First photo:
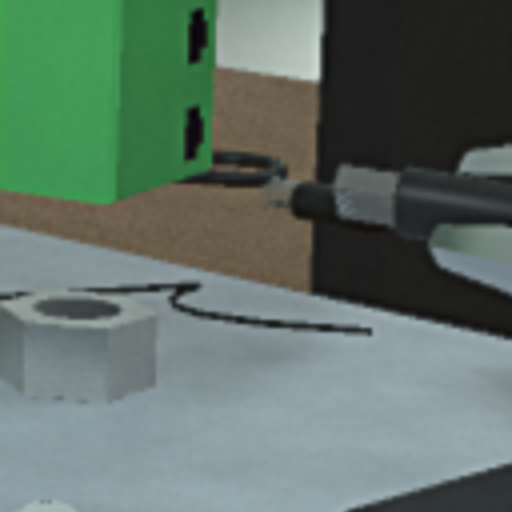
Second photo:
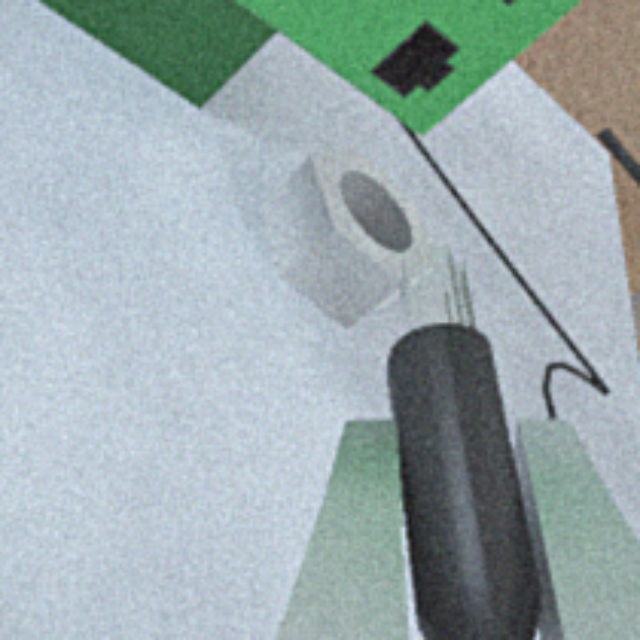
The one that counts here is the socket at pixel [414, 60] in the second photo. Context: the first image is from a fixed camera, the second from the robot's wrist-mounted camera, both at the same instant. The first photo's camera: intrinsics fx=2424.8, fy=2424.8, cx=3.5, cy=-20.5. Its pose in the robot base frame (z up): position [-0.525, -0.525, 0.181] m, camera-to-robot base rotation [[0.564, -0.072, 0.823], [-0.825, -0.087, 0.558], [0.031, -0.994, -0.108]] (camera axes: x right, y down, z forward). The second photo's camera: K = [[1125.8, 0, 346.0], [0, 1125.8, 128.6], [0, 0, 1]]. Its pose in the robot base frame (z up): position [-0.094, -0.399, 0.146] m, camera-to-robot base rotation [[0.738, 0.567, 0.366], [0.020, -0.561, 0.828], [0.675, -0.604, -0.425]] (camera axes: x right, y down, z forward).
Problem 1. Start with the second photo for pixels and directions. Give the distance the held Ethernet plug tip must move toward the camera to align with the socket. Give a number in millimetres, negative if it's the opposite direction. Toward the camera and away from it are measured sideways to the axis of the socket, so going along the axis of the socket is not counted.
+13.6
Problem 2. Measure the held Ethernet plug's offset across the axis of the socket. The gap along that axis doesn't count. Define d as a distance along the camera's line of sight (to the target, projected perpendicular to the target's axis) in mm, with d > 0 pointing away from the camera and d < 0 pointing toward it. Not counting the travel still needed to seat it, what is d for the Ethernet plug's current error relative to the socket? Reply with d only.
13.6
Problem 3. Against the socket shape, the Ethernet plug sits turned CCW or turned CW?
CCW
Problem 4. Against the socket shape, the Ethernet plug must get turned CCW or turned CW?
CW
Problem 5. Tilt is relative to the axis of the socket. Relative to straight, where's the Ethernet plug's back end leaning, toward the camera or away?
It's leaning away from the camera.
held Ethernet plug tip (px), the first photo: (339, 190)
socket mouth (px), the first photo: (192, 133)
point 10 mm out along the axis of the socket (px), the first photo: (230, 138)
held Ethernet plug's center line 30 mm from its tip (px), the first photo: (465, 211)
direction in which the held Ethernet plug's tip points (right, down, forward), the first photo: [-0.91, -0.12, 0.40]
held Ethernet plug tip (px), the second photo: (424, 273)
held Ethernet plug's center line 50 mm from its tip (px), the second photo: (480, 618)
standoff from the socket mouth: 34.9 mm
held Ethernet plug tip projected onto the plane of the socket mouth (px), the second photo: (406, 128)
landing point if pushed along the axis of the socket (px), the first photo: (205, 173)
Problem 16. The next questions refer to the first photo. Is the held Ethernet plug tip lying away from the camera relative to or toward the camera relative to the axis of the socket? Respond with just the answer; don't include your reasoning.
away
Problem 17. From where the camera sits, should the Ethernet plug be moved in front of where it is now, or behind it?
in front
